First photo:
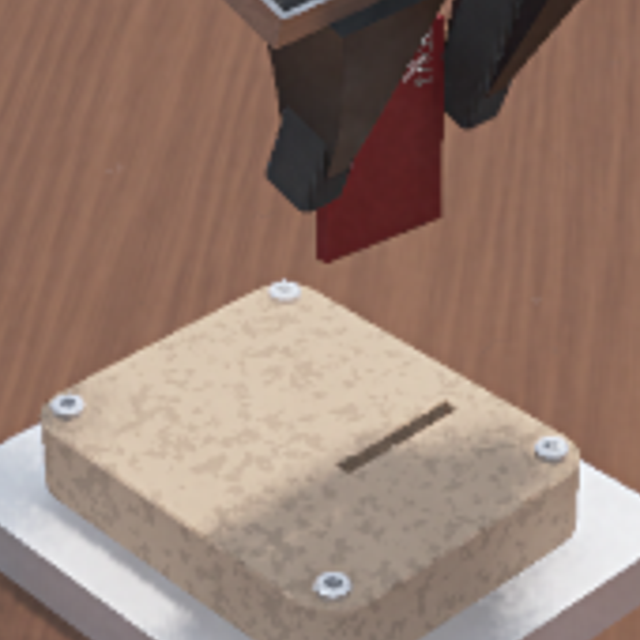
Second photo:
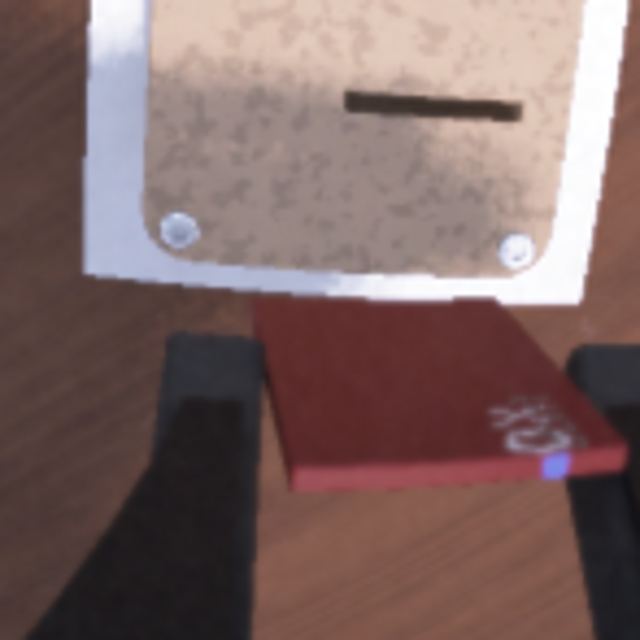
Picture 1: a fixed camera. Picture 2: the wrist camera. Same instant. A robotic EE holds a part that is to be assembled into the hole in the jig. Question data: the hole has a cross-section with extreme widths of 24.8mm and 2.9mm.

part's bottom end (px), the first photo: (380, 239)
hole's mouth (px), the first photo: (397, 435)
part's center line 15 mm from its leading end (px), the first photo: (381, 144)
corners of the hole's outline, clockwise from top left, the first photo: (336, 464), (444, 400), (457, 407), (348, 472)
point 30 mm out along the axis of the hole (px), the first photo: (399, 281)
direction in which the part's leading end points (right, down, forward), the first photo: [0.00, 0.90, 0.43]
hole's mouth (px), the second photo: (435, 108)
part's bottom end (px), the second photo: (375, 307)
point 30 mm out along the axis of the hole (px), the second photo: (471, 187)
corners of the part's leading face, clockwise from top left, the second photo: (251, 296), (495, 295), (492, 314), (250, 316)
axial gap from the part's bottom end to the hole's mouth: 45.9 mm
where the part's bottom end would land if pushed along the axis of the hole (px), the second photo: (349, 151)
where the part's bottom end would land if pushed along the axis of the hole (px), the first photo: (379, 484)

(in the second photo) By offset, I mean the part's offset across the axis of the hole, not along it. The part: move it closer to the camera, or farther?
Closer

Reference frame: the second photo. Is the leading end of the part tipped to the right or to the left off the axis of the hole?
left

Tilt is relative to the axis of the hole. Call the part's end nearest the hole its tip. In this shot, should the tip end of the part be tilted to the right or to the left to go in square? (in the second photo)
It should be tilted to the right.

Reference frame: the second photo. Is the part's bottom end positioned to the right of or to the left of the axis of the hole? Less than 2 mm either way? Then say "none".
left

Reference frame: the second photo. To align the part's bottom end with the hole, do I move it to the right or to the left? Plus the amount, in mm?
right, 13.0 mm

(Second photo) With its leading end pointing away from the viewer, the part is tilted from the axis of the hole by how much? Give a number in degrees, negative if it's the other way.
3.7

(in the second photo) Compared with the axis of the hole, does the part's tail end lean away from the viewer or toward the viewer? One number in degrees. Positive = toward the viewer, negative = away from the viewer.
3.7

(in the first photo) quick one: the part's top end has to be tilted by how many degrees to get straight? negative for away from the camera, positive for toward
+9.0°

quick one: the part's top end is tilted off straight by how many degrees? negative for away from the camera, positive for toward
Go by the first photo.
-9.0°
